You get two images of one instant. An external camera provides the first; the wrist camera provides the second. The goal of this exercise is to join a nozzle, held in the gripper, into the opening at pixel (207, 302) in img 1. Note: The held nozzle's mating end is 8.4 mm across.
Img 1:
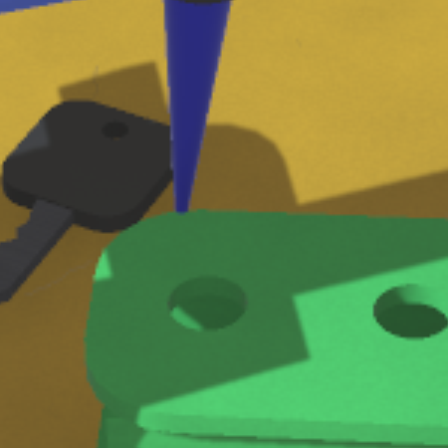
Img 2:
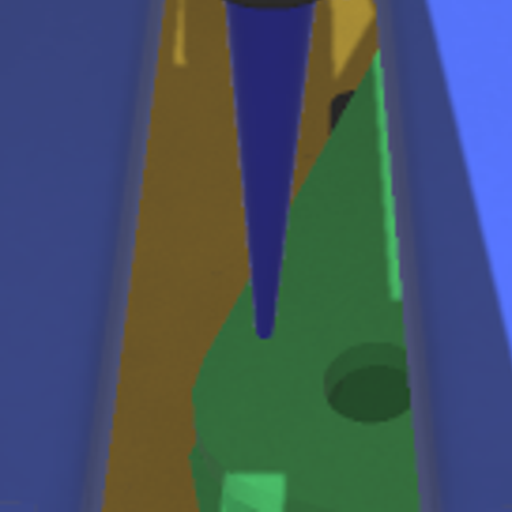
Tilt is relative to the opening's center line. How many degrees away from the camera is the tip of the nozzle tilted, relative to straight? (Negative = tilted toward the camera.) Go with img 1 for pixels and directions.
7°
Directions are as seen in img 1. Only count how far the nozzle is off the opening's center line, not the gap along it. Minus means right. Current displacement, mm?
2.7 mm
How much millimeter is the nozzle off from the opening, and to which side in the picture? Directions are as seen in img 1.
2.7 mm to the left
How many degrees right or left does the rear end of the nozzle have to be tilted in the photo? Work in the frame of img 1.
4° left.
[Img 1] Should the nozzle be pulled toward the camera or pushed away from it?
pulled
